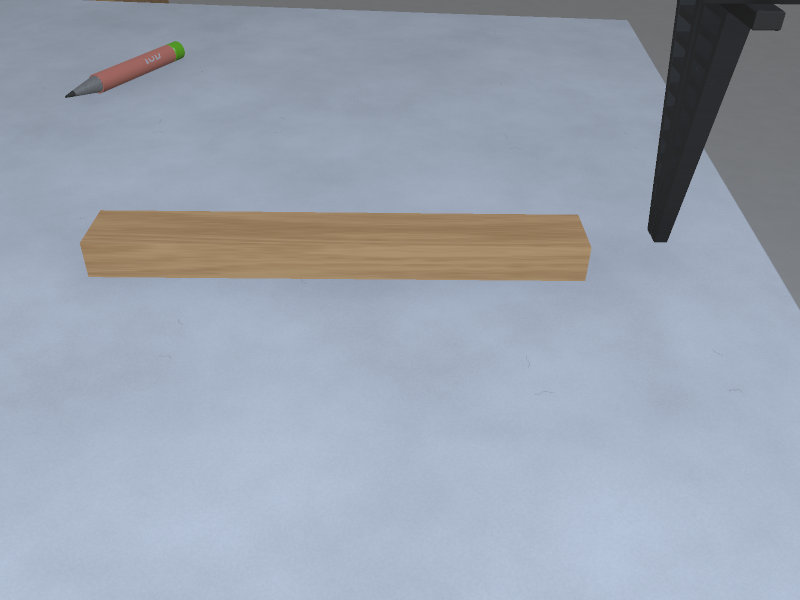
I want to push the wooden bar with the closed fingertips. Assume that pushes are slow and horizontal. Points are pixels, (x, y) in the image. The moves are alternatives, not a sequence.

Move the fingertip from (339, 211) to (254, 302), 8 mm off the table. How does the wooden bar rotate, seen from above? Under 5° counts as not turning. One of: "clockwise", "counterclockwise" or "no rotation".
counterclockwise

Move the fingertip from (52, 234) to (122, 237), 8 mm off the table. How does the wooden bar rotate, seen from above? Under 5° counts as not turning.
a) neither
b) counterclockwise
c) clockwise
a

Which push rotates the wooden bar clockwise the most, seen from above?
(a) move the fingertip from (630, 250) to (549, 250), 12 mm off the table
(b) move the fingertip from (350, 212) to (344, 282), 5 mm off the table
(b)

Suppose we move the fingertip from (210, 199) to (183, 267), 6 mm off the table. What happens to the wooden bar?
It slides, and turns counterclockwise by about 15° (seen from above).

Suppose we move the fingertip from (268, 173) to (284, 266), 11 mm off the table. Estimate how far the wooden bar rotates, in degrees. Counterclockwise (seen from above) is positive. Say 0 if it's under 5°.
21

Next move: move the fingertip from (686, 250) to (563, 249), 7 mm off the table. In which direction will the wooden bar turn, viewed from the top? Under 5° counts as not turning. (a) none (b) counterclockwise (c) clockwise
a
